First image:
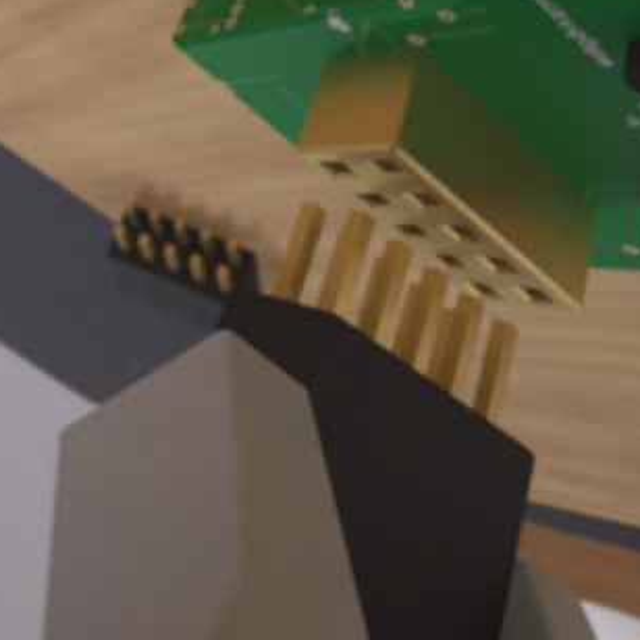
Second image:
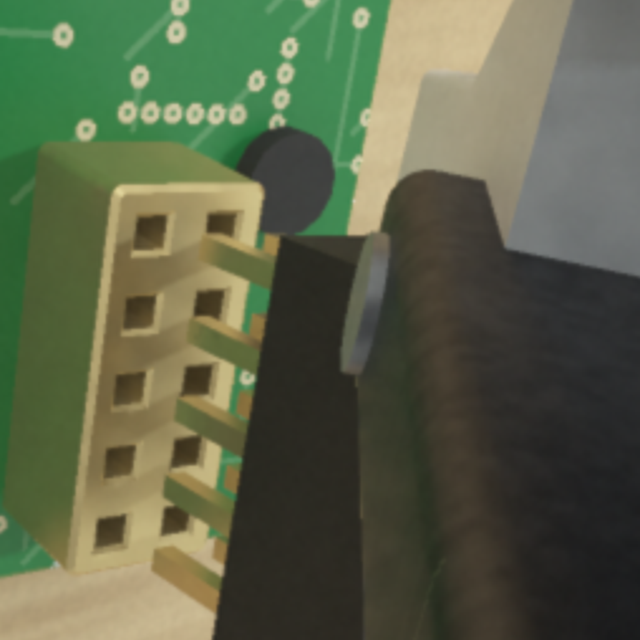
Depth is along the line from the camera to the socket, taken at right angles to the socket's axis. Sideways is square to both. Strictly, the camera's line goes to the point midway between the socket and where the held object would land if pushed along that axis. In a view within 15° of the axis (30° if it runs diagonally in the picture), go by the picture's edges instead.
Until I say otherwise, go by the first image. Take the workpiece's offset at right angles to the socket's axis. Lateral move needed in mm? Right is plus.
1.4 mm
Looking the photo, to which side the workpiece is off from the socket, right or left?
Left
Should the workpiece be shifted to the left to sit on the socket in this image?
No
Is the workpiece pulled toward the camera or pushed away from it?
pushed
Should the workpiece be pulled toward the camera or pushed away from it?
pulled
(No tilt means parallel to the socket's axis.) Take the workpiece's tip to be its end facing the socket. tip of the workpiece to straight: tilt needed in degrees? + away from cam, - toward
+6°
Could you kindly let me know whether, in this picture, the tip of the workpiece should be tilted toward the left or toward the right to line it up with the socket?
The tip should be tilted toward the left.
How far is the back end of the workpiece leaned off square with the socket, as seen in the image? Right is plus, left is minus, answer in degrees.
-2°
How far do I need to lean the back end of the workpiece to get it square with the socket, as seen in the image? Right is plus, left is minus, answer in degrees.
2°
